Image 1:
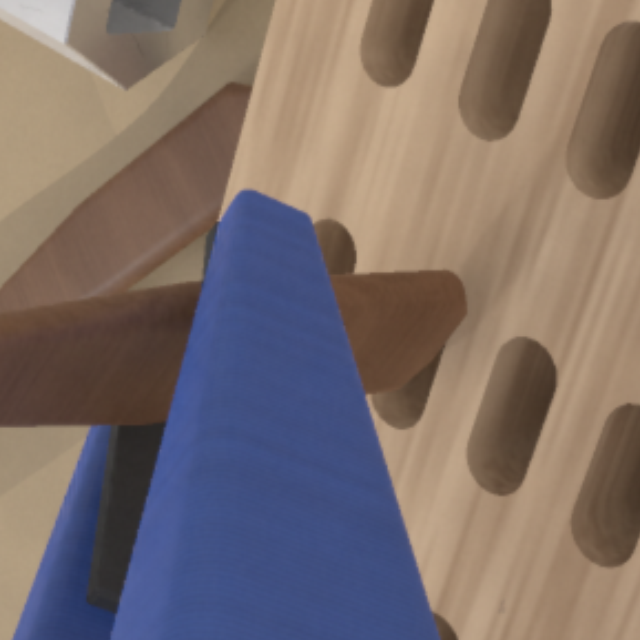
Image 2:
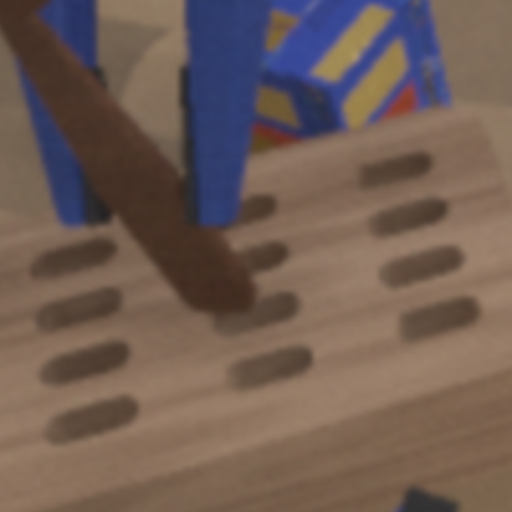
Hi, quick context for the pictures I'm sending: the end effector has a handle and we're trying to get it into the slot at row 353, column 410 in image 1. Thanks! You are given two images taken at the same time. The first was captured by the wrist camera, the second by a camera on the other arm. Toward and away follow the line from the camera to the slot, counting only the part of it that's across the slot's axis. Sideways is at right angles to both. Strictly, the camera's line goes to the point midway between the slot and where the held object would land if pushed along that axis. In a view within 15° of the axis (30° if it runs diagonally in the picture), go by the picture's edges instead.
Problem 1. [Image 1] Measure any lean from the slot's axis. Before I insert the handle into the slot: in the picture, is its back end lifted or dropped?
Lifted
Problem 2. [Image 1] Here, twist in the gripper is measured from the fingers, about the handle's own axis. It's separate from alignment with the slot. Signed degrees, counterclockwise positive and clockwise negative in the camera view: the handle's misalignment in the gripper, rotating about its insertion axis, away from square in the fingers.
3.5°
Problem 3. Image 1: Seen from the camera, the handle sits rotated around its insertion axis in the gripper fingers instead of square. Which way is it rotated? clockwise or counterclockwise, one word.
counterclockwise
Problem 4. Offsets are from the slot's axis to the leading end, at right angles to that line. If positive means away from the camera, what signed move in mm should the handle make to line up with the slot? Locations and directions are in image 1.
+5 mm
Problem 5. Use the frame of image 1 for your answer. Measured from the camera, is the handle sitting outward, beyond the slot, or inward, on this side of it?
Inward
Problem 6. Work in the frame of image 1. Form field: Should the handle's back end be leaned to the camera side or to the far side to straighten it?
The back end should be leaned 4.4° to the far side.
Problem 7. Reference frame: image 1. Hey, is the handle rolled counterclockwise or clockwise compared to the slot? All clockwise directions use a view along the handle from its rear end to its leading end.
clockwise
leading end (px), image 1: (438, 329)
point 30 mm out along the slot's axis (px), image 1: (212, 409)
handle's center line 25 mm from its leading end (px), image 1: (285, 343)
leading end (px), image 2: (230, 307)
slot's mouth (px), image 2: (256, 313)
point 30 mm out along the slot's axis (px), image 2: (213, 218)
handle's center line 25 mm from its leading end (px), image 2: (176, 234)
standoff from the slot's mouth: 1 mm
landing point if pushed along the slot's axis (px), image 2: (231, 309)
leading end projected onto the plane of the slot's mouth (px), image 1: (443, 327)
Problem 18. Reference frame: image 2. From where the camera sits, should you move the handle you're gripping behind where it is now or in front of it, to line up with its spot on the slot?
In front
